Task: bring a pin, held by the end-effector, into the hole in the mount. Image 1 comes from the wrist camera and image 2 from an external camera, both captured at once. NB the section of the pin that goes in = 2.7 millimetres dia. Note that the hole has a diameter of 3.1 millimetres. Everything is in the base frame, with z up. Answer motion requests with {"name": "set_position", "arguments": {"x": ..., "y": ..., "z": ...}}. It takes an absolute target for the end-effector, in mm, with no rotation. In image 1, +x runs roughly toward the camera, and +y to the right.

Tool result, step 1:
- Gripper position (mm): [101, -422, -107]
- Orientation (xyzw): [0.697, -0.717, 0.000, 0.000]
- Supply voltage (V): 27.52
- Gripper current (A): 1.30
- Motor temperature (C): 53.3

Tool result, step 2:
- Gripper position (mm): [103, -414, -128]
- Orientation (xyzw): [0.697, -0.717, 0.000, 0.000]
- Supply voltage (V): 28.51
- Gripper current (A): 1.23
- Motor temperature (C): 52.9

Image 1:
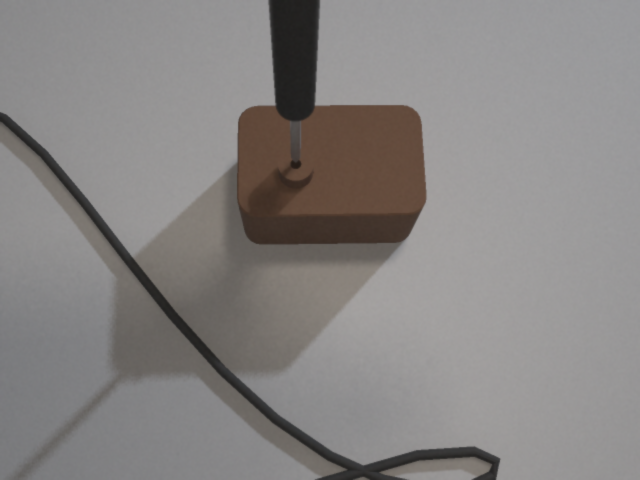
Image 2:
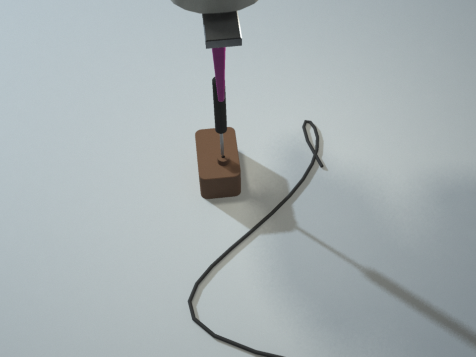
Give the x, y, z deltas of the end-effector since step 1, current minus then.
[2, 8, -21]
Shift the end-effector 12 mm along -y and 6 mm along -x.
{"name": "set_position", "arguments": {"x": 97, "y": -426, "z": -128}}
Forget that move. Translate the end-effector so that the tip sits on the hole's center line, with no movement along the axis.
{"name": "set_position", "arguments": {"x": 103, "y": -414, "z": -128}}
